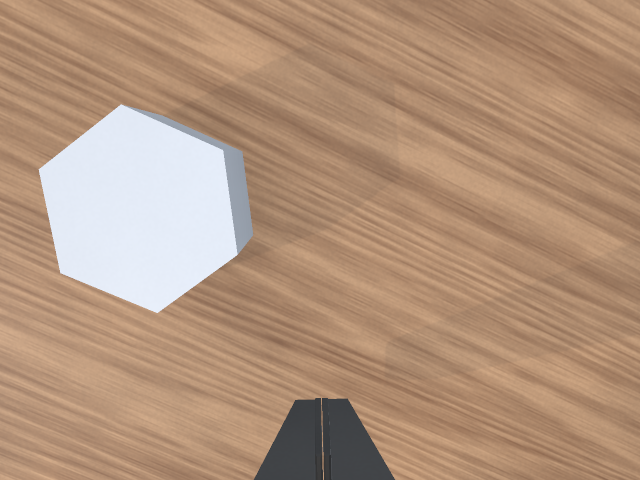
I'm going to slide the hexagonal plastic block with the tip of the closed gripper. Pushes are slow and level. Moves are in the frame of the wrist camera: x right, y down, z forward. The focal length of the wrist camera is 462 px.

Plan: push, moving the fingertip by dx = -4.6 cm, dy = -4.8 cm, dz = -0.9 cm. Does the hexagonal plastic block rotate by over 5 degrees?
Yes.

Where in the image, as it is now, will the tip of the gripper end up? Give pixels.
(108, 209)

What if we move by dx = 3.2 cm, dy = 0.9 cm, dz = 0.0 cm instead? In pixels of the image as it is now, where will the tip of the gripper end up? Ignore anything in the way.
(456, 455)
